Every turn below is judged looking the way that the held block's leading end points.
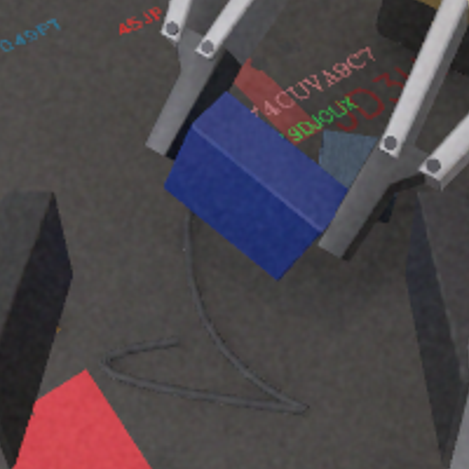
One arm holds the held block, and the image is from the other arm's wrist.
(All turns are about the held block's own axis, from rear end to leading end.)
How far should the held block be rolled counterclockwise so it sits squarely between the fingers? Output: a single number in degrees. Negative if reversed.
-15
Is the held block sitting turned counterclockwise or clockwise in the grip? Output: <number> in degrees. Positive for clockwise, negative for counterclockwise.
-15
